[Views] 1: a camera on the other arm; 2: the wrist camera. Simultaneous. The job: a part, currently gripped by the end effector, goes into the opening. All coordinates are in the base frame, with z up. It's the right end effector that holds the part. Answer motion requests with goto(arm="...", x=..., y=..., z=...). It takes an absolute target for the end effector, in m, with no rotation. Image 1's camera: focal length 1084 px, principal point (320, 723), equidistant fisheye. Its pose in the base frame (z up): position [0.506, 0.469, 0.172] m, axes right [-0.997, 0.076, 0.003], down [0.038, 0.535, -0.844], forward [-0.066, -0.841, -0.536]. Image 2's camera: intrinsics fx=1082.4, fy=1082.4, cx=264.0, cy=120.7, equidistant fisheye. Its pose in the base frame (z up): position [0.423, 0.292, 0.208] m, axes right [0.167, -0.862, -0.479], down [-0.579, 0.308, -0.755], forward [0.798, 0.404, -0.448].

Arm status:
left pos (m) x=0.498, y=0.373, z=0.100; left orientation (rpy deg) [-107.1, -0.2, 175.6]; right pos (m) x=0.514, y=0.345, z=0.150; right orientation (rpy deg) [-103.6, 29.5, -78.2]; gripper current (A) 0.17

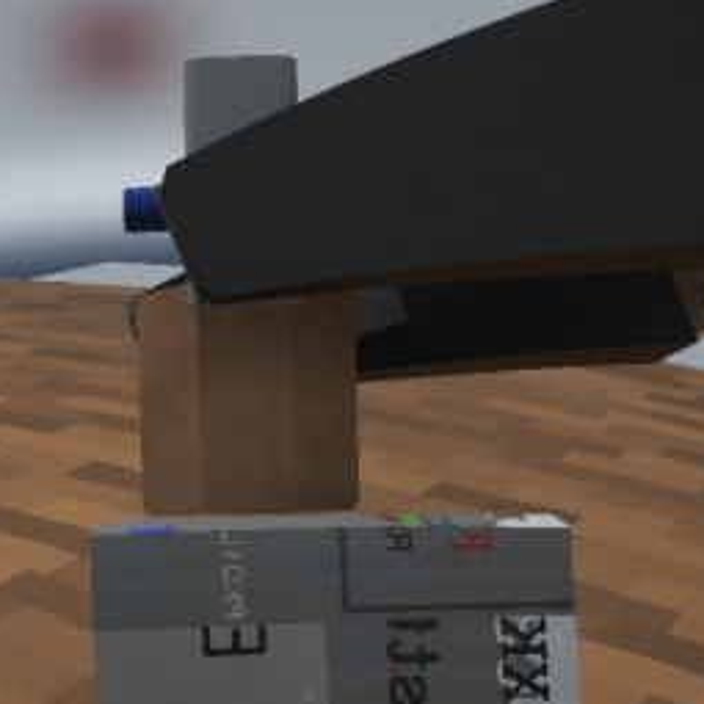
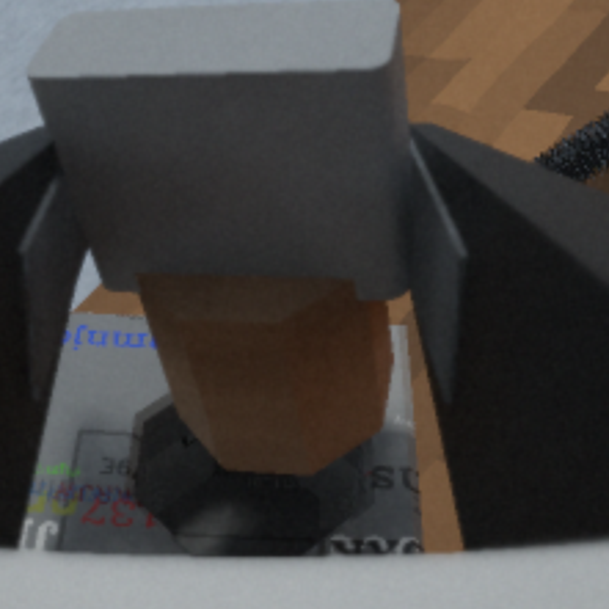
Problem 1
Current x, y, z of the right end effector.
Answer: x=0.514, y=0.345, z=0.150
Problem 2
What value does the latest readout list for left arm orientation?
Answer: [-107.1, -0.2, 175.6]
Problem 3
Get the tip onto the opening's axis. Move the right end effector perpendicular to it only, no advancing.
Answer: goto(arm="right", x=0.508, y=0.348, z=0.152)
